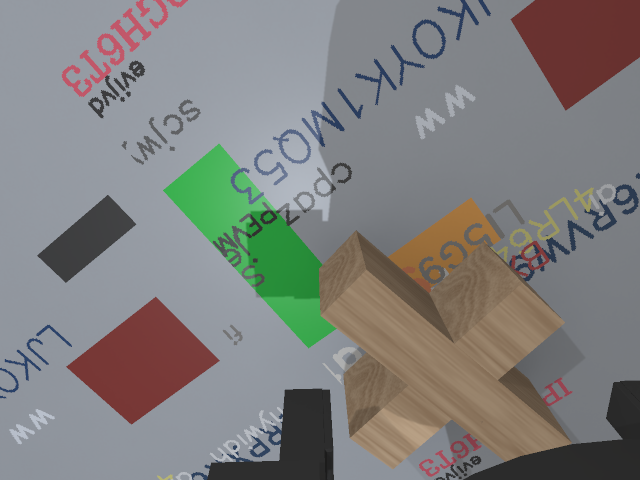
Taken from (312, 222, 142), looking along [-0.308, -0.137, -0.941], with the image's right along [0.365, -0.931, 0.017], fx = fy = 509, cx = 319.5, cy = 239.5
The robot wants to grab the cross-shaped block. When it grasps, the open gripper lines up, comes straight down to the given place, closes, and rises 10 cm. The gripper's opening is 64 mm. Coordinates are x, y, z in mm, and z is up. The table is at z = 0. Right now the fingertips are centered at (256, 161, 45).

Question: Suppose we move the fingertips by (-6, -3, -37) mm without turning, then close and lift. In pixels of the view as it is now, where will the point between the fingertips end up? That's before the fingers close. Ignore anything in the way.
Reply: (432, 341)

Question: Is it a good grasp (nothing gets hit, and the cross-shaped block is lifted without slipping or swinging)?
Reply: Yes.

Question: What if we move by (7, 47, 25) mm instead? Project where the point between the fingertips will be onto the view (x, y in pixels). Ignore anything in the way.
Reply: (280, 383)
